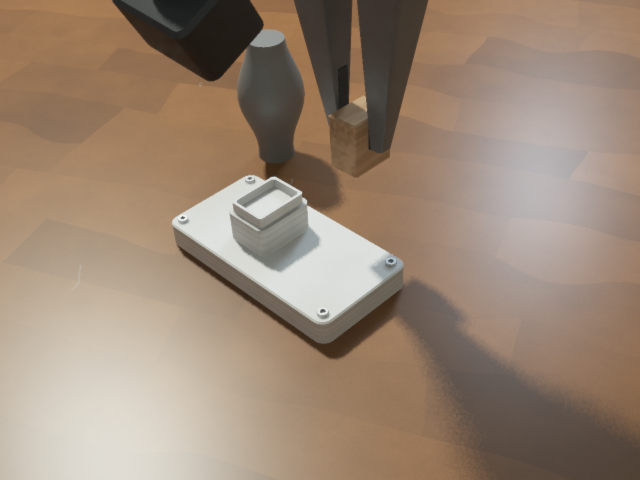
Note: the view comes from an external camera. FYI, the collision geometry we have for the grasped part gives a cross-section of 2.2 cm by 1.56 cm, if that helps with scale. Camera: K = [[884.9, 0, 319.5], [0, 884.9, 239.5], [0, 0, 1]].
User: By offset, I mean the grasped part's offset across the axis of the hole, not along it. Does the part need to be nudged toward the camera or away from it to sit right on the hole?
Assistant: Away from it
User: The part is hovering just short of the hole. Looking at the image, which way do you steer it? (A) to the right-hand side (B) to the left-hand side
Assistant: B
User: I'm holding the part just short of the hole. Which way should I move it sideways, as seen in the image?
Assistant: Left.
